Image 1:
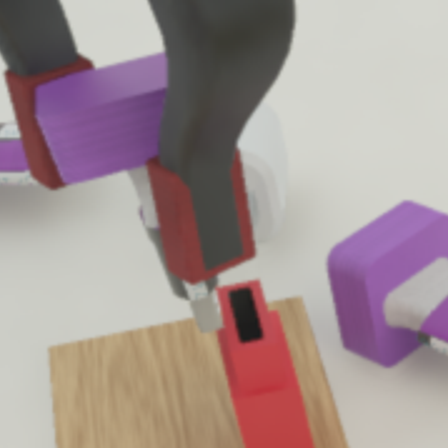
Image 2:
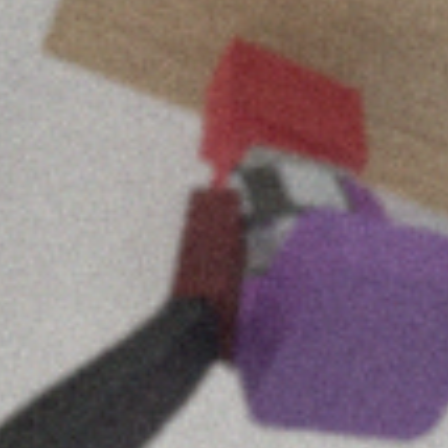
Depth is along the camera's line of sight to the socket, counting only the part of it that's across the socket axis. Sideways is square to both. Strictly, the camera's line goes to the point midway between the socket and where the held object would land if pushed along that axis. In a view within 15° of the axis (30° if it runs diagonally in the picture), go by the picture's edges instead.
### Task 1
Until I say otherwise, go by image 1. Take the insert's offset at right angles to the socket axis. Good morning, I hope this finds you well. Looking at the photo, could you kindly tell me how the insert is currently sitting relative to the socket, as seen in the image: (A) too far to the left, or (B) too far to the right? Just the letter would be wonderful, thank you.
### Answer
A
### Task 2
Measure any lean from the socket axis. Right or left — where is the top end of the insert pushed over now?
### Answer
It is pushed over to the left.
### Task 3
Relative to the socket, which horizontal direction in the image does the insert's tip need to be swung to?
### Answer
Left
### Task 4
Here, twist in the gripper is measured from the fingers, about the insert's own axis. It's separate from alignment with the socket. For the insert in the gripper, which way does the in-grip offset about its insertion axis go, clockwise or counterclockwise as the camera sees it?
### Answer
clockwise
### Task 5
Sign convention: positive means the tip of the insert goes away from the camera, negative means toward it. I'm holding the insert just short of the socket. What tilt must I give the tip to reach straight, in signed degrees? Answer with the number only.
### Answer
13
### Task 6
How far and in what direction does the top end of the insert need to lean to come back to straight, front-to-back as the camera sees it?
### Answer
13° toward the camera
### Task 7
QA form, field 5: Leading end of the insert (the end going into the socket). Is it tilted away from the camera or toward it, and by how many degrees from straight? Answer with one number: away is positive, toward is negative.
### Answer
-13°
